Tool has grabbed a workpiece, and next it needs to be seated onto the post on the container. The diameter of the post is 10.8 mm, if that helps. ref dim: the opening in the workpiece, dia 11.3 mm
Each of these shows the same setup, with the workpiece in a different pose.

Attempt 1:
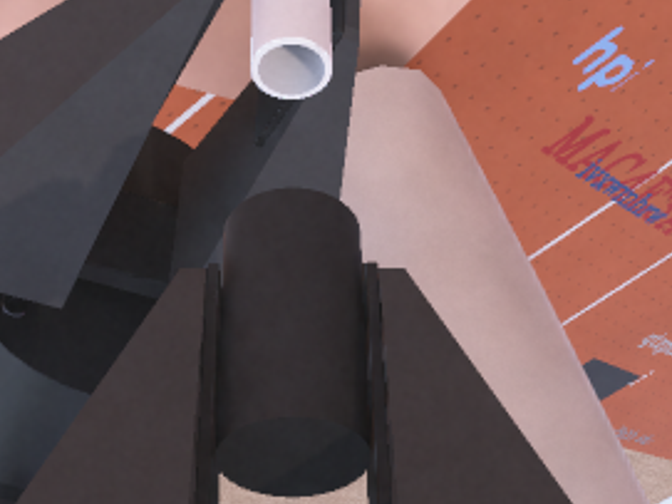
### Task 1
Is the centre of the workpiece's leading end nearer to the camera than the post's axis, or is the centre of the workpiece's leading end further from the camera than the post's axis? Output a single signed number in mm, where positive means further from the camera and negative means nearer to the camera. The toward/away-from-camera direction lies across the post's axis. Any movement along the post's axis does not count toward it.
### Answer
0.0
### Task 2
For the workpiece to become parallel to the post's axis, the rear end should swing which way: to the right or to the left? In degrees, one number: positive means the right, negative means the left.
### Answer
0
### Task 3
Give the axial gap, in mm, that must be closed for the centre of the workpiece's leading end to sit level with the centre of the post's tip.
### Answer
28.2 mm

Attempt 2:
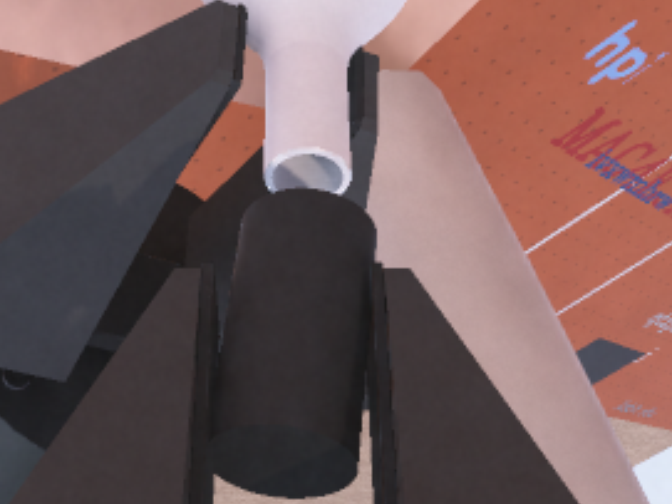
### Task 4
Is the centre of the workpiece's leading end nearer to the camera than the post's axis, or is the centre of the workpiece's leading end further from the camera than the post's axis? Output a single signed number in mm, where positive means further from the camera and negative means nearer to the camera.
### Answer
-3.1
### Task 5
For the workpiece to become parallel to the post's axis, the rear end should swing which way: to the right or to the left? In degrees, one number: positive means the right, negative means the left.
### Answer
+6
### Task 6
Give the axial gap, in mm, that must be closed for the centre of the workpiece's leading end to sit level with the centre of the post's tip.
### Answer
10.9 mm

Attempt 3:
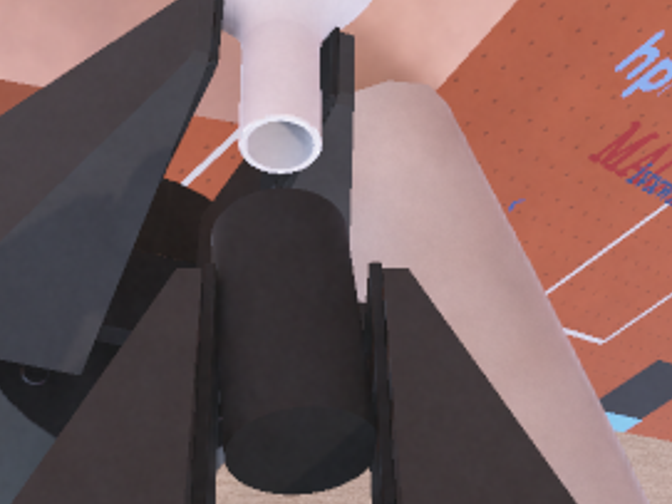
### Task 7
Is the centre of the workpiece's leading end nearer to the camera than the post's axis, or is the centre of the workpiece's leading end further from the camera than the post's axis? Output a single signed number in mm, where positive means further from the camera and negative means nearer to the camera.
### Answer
-4.3
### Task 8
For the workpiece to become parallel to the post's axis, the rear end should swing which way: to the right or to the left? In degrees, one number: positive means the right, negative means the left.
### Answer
-5
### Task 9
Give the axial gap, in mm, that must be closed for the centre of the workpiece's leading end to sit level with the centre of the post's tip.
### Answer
19.0 mm
